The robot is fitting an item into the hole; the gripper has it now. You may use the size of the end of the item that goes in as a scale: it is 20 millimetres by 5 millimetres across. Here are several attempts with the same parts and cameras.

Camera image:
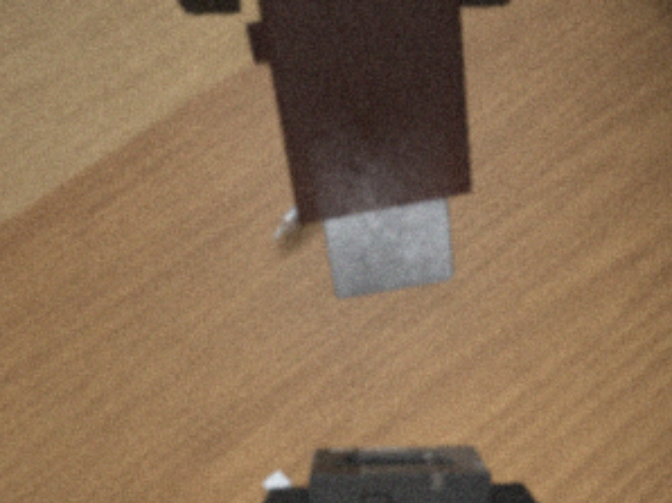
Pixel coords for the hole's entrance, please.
[394, 459]

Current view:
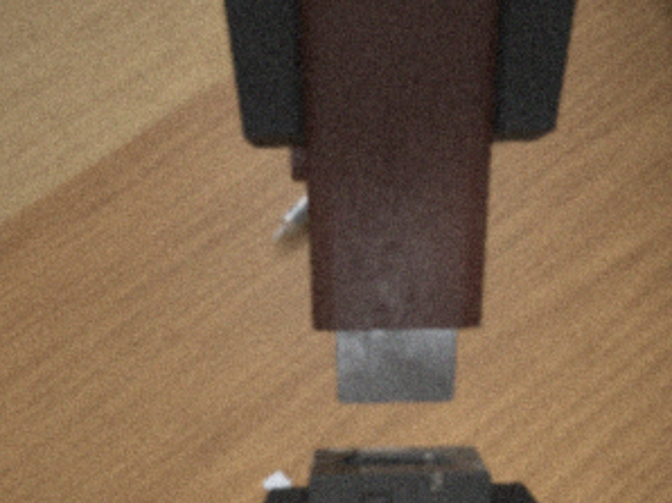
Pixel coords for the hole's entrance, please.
[394, 459]
